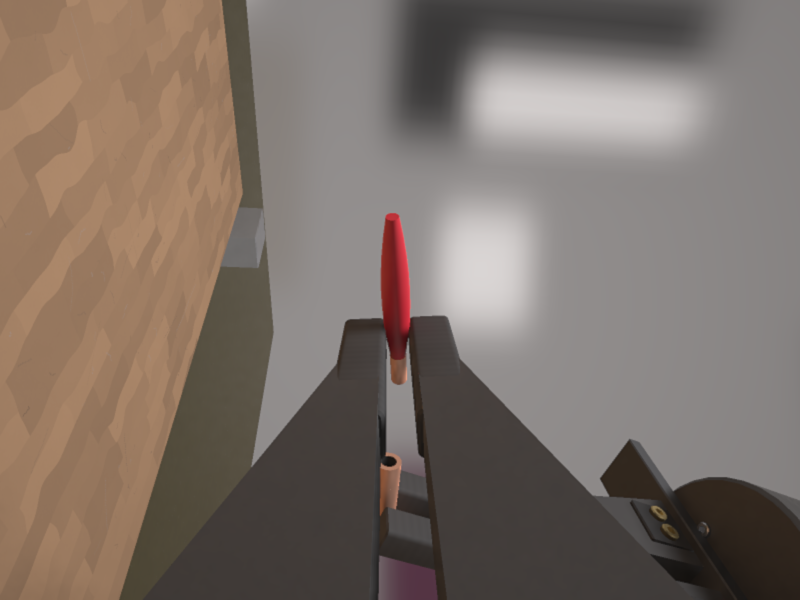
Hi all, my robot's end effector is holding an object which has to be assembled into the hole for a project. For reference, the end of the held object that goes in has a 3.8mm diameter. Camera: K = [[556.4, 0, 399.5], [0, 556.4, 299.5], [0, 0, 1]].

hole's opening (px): (388, 461)
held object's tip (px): (399, 379)
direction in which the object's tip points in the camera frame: [0.03, 0.76, 0.65]
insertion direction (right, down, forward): [-0.10, 0.91, 0.41]
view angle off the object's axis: 41°
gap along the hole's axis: 27.1 mm
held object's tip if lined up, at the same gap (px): (398, 373)
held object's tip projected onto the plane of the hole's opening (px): (389, 467)
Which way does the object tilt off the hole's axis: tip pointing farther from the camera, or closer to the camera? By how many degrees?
farther, 17°
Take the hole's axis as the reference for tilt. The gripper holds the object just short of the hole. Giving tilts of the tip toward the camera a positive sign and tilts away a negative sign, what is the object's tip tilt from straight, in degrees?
-17°
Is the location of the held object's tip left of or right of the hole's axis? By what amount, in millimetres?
right, 0.3 mm
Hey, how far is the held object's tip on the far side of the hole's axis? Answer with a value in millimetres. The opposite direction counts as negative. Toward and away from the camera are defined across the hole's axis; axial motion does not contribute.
-2.4
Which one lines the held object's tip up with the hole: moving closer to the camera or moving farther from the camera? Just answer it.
farther
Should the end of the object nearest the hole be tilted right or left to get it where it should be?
left
